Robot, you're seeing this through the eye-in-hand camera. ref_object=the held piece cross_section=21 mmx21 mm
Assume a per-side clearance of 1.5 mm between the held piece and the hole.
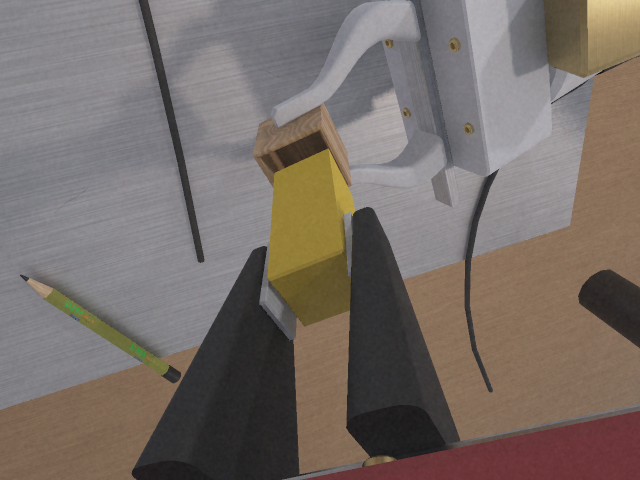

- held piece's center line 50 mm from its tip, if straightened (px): [316, 279]
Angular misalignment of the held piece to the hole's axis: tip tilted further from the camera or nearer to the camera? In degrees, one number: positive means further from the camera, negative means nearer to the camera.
1
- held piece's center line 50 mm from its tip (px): [321, 277]
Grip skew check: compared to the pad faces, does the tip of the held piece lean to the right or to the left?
left
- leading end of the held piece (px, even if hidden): [314, 183]
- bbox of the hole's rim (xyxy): [260, 131, 345, 206]
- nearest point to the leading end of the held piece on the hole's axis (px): [303, 182]
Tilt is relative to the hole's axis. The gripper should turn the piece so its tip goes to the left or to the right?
So the tip goes to the right.
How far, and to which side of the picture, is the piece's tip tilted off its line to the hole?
2° to the left
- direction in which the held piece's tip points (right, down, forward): [-0.05, -0.62, 0.79]
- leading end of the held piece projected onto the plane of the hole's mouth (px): [313, 172]
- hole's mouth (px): [303, 171]
